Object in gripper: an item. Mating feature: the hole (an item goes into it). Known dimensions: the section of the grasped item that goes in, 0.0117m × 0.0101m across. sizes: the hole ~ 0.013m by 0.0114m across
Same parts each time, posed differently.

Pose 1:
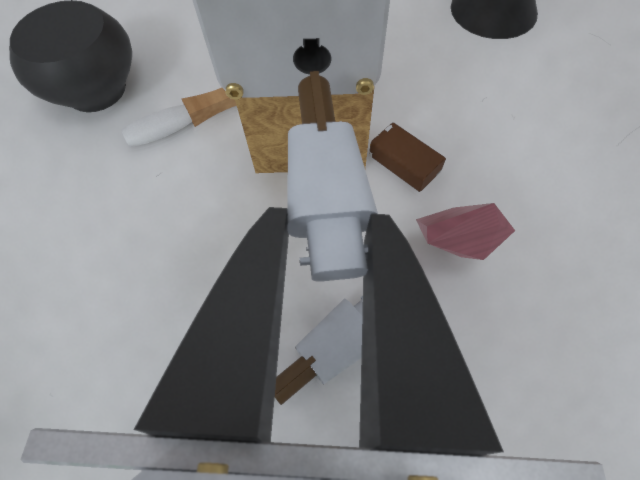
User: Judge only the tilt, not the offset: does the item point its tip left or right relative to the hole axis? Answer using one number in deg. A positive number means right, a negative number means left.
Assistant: -5
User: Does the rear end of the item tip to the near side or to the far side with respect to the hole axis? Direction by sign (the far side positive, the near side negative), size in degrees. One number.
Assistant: 4
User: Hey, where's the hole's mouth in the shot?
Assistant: x=312, y=59

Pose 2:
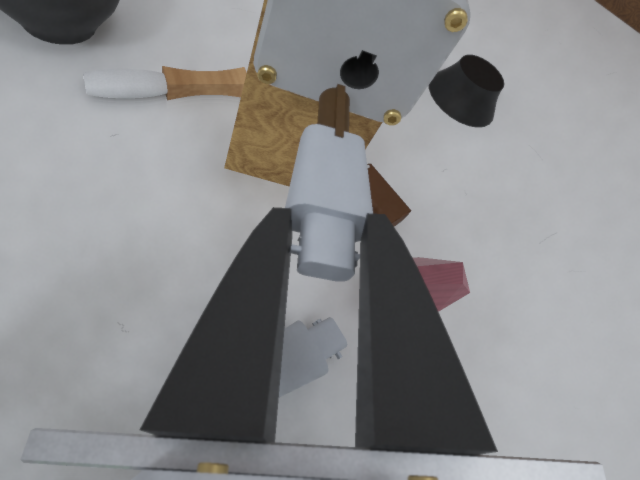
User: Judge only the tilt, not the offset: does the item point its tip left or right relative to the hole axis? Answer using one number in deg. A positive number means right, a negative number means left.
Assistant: -2
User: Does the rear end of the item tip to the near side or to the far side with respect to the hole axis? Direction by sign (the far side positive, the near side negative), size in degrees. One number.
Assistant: 3
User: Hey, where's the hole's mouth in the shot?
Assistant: x=359, y=73
